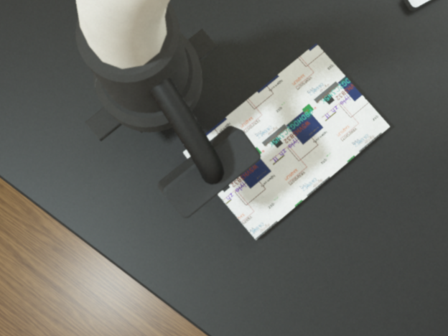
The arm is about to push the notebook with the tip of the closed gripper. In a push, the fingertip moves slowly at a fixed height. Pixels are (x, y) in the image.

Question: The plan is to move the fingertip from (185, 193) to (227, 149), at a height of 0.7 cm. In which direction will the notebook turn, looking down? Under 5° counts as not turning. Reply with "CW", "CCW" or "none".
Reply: CW
